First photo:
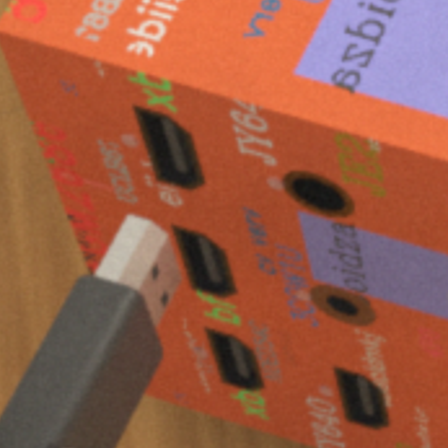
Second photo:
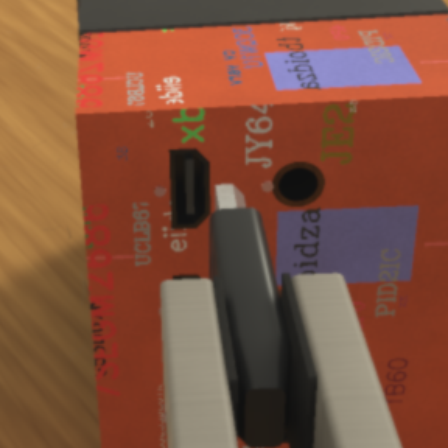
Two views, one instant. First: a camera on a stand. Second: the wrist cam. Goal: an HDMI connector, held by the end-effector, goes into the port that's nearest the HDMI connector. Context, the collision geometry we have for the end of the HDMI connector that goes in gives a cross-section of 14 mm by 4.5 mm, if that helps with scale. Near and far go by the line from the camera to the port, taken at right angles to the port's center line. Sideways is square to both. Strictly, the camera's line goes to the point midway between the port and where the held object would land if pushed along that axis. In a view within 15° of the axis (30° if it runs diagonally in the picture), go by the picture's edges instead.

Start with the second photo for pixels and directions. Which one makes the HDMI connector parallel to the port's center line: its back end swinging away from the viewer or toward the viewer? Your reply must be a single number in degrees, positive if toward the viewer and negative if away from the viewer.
0
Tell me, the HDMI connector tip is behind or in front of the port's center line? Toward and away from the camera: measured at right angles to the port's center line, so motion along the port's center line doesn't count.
in front
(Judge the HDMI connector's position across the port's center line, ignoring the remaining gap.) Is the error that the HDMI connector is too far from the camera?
No
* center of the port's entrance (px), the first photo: (171, 151)
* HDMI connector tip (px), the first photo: (158, 250)
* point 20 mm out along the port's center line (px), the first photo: (96, 287)
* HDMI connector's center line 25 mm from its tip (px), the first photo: (58, 434)
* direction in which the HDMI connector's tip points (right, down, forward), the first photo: [0.30, -0.79, 0.53]
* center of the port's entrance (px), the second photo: (190, 189)
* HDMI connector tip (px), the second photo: (229, 220)
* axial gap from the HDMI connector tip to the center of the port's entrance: 14 mm
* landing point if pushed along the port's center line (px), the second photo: (221, 176)
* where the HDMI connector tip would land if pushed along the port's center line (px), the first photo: (210, 153)
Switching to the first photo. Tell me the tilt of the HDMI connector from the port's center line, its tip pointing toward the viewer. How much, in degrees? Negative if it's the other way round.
0
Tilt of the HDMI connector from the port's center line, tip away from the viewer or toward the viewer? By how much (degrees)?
0°
